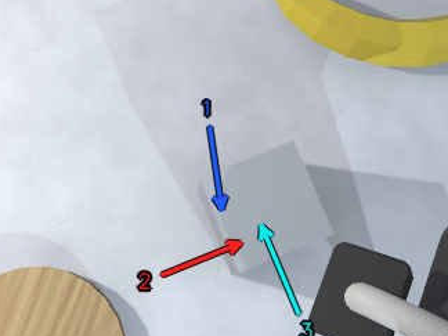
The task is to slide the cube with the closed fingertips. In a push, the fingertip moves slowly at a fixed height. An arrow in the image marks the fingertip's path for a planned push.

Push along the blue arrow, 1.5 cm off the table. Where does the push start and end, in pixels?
From (209, 127) to (221, 208)

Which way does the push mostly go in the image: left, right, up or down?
down

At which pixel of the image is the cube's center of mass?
(260, 211)

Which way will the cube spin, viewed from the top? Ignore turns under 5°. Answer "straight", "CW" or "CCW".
CCW
